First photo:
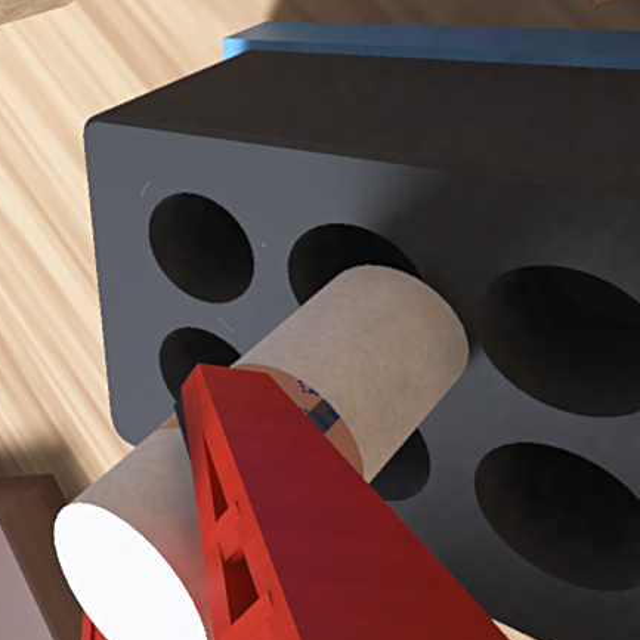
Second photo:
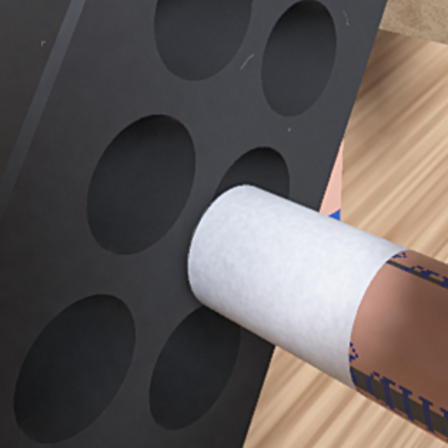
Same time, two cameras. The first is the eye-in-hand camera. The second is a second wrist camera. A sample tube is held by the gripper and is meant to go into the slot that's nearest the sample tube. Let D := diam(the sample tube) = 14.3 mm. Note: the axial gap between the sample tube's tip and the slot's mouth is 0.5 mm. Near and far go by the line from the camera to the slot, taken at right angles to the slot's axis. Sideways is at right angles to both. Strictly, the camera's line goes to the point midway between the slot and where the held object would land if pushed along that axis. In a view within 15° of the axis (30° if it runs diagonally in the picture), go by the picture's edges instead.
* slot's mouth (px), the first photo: (354, 287)
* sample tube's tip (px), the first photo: (396, 323)
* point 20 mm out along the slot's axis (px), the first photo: (262, 365)
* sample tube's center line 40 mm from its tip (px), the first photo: (176, 541)
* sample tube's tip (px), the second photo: (227, 243)
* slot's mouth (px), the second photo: (250, 207)
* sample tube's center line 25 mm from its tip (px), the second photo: (407, 330)
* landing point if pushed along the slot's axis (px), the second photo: (224, 241)
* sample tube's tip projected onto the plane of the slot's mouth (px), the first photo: (398, 321)
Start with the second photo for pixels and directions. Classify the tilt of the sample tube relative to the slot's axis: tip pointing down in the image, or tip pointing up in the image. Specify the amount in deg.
down, 1°
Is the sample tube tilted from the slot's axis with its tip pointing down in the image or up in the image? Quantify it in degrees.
down, 1°
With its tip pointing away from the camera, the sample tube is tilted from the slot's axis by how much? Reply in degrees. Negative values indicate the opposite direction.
3
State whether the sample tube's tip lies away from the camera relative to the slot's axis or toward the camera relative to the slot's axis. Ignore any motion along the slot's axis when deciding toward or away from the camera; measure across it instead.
toward
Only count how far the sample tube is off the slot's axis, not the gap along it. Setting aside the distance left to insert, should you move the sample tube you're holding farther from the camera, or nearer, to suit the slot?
Farther
